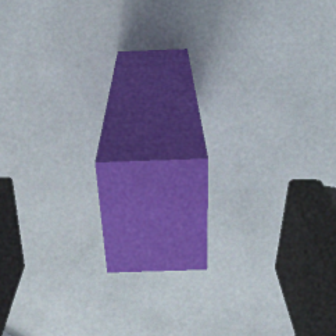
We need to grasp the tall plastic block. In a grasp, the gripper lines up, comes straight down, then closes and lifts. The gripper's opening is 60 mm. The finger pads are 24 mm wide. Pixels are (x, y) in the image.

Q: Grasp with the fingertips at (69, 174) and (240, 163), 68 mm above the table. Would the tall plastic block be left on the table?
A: No.
